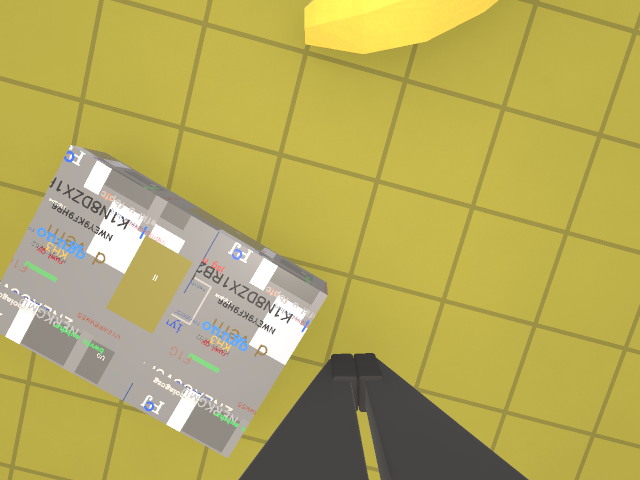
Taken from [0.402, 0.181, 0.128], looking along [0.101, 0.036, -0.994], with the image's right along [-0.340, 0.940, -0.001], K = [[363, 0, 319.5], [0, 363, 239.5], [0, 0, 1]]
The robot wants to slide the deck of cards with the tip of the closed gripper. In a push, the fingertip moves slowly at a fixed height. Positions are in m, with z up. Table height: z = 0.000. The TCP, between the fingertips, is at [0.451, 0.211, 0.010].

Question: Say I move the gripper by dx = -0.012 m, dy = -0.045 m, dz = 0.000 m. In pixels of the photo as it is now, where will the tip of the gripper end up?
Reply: [238, 292]

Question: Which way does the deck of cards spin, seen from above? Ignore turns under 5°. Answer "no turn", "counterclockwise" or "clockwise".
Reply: counterclockwise

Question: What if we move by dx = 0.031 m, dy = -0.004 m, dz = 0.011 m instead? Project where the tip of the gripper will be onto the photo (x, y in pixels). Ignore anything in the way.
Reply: [309, 469]
